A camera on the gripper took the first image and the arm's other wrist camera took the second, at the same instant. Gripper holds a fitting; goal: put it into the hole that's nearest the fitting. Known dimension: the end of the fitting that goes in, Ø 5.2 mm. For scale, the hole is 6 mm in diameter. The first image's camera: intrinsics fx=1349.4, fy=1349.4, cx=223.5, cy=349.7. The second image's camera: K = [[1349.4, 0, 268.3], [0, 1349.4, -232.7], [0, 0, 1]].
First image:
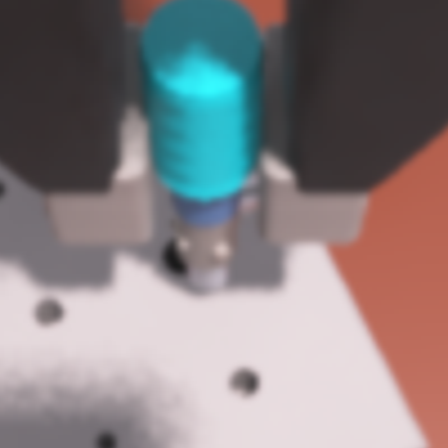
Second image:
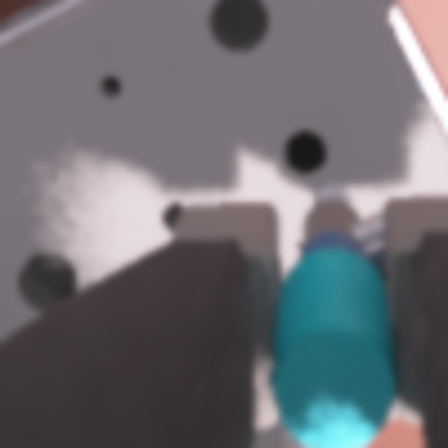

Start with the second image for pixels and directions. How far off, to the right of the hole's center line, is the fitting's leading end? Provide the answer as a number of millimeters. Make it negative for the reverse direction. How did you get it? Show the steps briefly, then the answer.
Leading end at (332, 205), hole at (305, 152)
Gap along the axis ≈ 7.3 mm
Pushed straight in, it lands at (332, 190)
Its miss has a component of 27.2 px right
Scale that way ≈ 7.35 px/mm
Offset = 27.2 / 7.35 = 3.7 mm
Answer: 3.7
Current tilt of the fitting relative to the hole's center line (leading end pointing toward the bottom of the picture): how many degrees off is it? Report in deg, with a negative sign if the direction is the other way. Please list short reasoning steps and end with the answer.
Leading end at (332, 205)
50 mm back along its center line: (333, 362)
If it were straight, that would be at (333, 362)
The difference has a component of 0.0 px toward the top of the picture
At about 10.82 px/mm, that's 0.0 / 10.82 = 0.0 mm
Its tail end leans asin(0.0 / 50) = 0° that way
Answer: 0
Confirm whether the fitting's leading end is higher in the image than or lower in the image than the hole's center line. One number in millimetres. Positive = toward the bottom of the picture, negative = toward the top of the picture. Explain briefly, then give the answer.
Leading end at (332, 205), hole at (305, 152)
Gap along the axis ≈ 7.3 mm
Pushed straight in, it lands at (332, 190)
Its miss has a component of 37.5 px toward the bottom of the picture
Scale that way ≈ 7.41 px/mm
Offset = 37.5 / 7.41 = 5.1 mm
Answer: 5.1
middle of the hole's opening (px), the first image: (183, 255)
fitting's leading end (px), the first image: (208, 271)
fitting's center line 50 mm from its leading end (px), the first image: (202, 77)
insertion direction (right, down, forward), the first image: [0.00, 0.31, 0.95]
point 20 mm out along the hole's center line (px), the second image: (302, 194)
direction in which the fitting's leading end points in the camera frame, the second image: [0.05, 0.03, 1.00]
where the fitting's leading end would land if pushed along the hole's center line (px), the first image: (209, 291)
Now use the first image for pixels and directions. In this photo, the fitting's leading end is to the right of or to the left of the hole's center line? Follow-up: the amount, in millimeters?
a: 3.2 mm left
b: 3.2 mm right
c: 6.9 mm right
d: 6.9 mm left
b
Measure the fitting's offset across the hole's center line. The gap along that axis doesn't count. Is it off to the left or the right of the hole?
right
